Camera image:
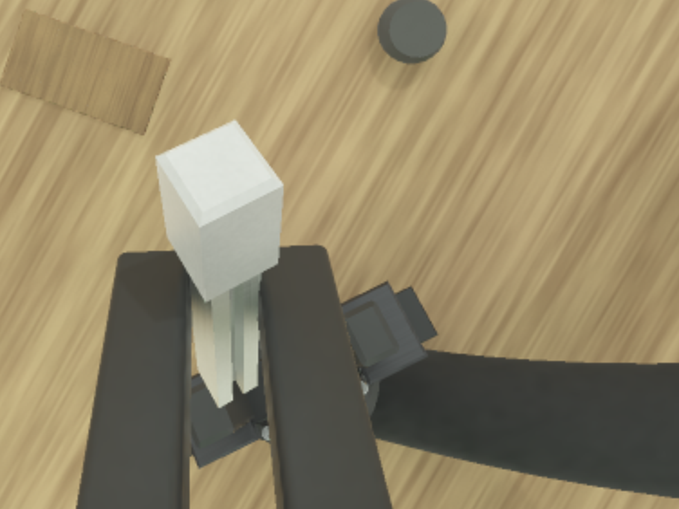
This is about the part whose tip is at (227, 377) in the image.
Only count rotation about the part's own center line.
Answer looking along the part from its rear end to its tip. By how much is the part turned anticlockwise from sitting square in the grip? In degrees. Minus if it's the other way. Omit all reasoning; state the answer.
28

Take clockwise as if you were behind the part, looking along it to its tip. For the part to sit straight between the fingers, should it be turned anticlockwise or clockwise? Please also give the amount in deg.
28° clockwise

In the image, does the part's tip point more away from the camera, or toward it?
Away
